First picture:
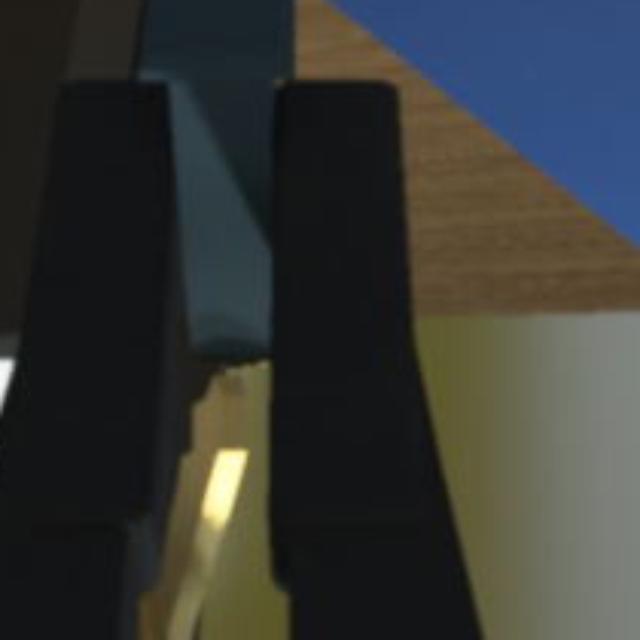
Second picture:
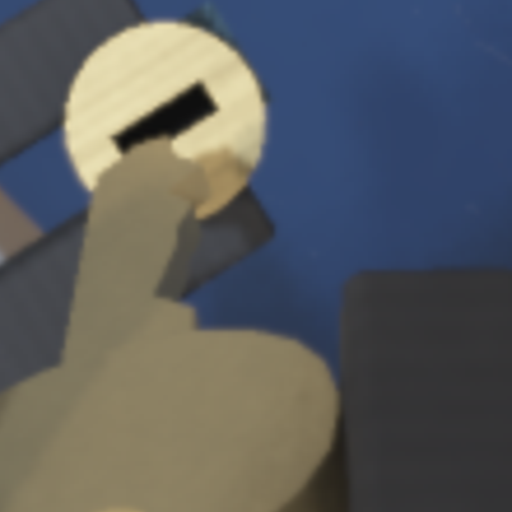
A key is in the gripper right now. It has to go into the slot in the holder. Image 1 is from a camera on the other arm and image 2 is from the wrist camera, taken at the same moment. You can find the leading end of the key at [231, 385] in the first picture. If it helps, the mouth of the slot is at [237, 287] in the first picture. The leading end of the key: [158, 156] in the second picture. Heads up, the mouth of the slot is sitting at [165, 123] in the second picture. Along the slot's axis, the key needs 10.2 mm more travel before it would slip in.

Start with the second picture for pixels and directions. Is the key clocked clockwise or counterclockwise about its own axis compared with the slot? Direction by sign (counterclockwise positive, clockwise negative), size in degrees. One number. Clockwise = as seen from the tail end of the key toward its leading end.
-15.4

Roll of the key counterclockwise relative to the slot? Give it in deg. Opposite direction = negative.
-15.4

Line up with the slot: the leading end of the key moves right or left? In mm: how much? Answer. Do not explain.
0.3 mm right

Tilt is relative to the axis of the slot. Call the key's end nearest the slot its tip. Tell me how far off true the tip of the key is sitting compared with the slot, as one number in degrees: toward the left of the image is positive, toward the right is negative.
-2.1°

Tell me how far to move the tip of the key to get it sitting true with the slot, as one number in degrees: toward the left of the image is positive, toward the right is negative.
2.1°

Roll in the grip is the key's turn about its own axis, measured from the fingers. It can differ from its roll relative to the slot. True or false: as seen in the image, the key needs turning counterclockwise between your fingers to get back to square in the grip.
False

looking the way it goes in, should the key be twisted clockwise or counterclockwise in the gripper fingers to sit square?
clockwise

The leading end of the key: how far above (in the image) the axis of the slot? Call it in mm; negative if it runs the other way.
-1.2

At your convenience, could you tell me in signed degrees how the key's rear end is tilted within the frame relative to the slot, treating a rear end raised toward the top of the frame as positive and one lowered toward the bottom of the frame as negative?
-17.9°

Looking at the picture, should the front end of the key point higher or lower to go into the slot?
lower
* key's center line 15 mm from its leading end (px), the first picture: [189, 529]
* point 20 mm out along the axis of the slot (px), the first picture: [246, 449]
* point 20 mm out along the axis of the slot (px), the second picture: [162, 149]
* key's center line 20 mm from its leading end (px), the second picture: [139, 315]
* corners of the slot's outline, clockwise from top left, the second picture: [109, 136], [200, 78], [220, 110], [128, 168]
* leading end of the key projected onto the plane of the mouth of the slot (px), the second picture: [159, 142]
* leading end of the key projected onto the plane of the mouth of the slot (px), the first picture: [225, 298]
